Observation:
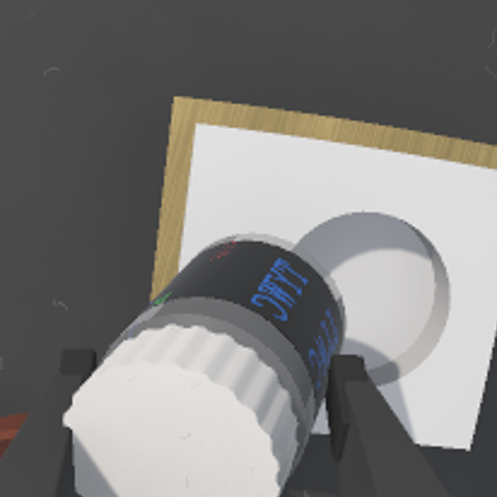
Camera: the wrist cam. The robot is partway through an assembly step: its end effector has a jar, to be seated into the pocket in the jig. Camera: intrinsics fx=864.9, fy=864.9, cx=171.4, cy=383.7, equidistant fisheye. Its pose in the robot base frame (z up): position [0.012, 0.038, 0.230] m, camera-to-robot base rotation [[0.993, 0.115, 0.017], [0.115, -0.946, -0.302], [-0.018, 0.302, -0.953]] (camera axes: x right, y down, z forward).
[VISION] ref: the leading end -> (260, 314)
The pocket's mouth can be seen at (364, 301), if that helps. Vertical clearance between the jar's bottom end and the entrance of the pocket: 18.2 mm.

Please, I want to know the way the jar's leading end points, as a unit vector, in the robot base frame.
[0.28, 0.21, -0.94]

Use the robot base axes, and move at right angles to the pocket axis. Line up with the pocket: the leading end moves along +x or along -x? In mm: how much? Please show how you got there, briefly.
Move right ≈ 23.8 mm, along [0.99, 0.11, 0.00]
Move toward the bottom of the picture ≈ 1.2 mm, along [0.11, -0.99, 0.00]
x: 23.8 × 0.99 + 1.2 × 0.11 = 23.7 mm
Answer: 23.7 mm +x

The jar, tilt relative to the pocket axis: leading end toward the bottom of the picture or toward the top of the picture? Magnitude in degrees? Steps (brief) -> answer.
Leading end at (260, 314)
50 mm back along its center line: (177, 447)
If it were straight, that would be at (290, 397)
The difference has a component of 58.7 px toward the bottom of the picture
At about 6.8 px/mm, that's 58.7 / 6.8 = 8.6 mm
Its tail end leans asin(8.6 / 50) = 10° that way, so its leading end points toward the top of the picture
Answer: 10° up

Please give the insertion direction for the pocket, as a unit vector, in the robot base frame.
[0.00, 0.00, -1.00]

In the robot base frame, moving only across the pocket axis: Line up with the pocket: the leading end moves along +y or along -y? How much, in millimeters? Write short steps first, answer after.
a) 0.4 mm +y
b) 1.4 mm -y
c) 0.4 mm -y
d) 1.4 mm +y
Move right ≈ 23.8 mm, along [0.99, 0.11, 0.00]
Move toward the bottom of the picture ≈ 1.2 mm, along [0.11, -0.99, 0.00]
y: 23.8 × 0.11 + 1.2 × -0.99 = 1.4 mm
Answer: d

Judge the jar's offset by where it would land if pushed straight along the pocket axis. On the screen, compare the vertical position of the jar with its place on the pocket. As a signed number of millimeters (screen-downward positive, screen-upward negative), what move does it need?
+1.2 mm
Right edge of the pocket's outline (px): (450, 303)
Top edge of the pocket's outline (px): (368, 211)
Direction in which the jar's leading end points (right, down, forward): [0.32, -0.45, 0.83]
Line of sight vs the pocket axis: 17°
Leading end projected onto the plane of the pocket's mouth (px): (253, 294)
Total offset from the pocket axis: 23.8 mm
